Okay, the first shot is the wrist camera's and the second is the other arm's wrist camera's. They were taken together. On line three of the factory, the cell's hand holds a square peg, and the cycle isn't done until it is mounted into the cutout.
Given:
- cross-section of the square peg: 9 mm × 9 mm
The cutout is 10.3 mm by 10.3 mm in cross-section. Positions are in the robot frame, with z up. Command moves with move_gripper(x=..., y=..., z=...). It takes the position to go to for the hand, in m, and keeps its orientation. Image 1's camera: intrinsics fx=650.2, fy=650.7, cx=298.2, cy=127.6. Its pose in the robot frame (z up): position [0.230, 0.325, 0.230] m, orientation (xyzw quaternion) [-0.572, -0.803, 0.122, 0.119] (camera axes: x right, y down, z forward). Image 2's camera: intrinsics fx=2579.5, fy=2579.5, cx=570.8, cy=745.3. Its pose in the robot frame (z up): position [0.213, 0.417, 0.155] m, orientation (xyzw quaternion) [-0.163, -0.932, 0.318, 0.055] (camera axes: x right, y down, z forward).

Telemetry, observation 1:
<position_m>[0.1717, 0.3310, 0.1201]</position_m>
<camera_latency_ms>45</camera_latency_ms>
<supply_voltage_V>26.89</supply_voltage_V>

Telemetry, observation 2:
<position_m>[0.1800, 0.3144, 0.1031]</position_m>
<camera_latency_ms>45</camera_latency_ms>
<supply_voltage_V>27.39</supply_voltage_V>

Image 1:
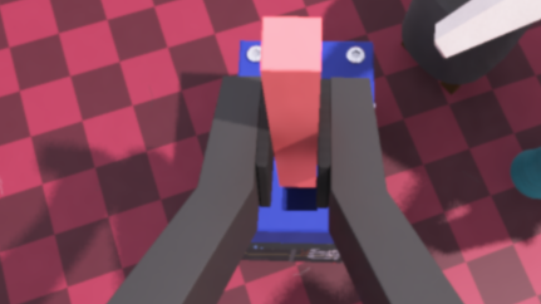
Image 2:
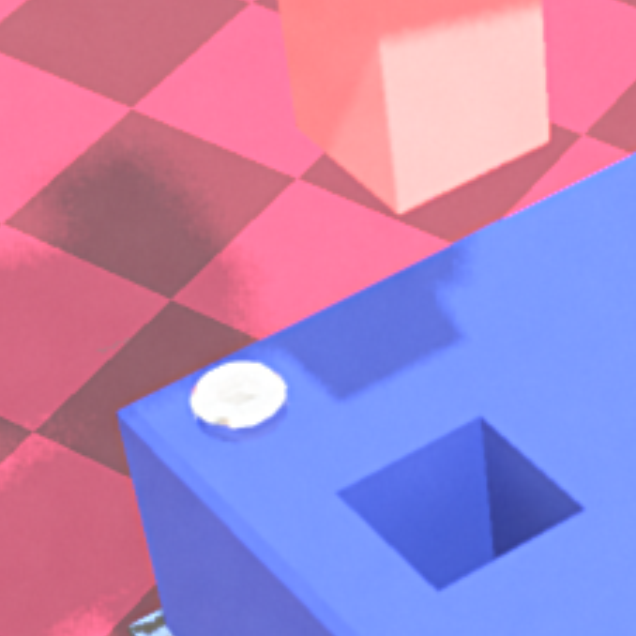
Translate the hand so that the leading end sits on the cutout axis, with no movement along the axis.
move_gripper(x=0.1801, y=0.3145, z=0.1031)

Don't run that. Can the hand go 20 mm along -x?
move_gripper(x=0.1600, y=0.3144, z=0.1031)

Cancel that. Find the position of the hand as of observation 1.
[0.1717, 0.3310, 0.1201]

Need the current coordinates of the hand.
[0.1800, 0.3144, 0.1031]
